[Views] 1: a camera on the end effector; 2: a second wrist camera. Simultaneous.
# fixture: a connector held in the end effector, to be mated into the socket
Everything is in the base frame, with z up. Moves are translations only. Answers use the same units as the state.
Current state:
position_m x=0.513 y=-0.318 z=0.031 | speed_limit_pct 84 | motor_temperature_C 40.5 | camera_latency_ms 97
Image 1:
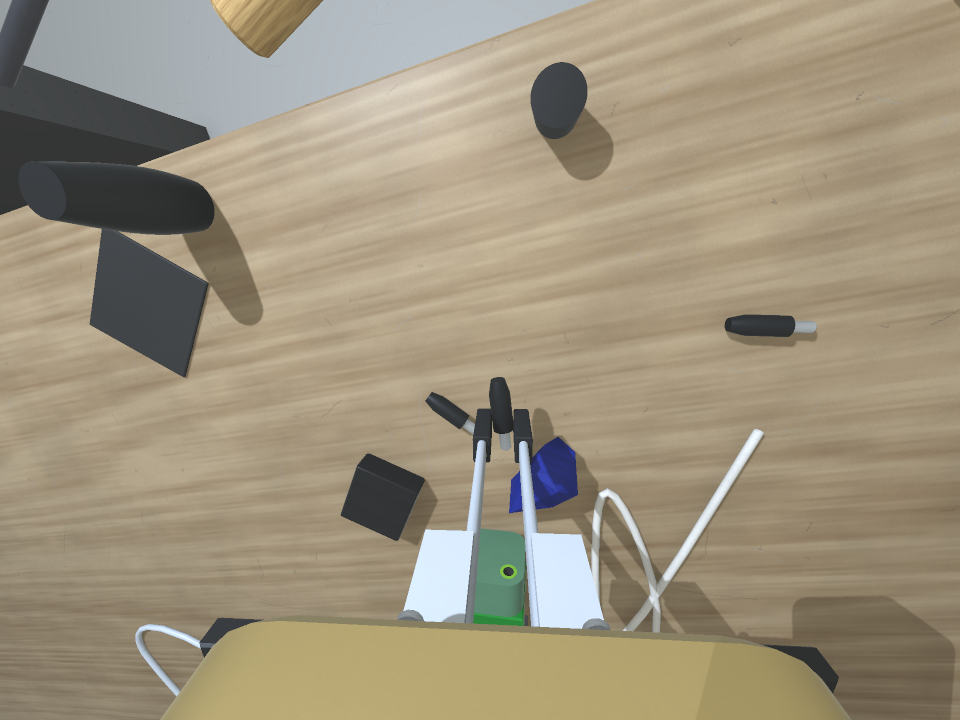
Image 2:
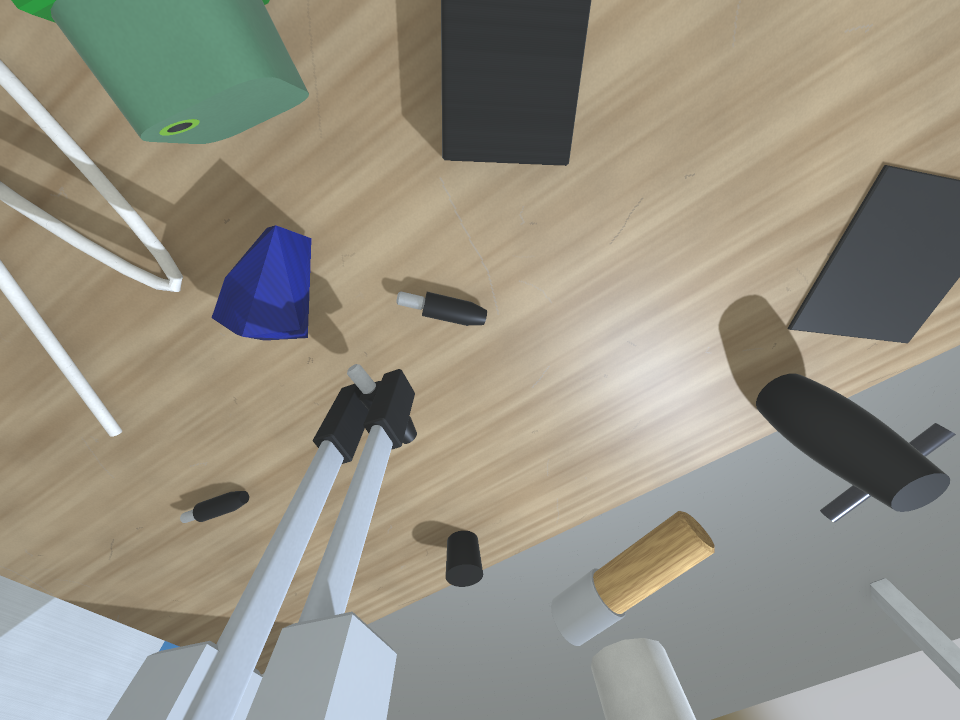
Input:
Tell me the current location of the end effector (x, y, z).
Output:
x=0.513 y=-0.318 z=0.031

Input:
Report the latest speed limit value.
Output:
84%
